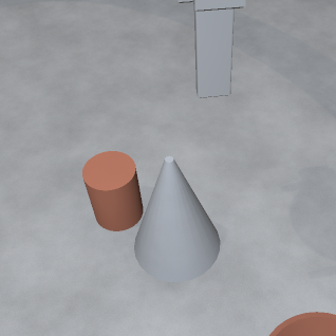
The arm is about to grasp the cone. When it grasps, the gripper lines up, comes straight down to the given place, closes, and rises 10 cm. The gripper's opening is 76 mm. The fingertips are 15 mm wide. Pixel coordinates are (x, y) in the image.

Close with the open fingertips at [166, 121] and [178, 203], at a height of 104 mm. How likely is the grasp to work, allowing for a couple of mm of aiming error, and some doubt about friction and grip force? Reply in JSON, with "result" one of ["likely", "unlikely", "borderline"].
{"result": "borderline"}
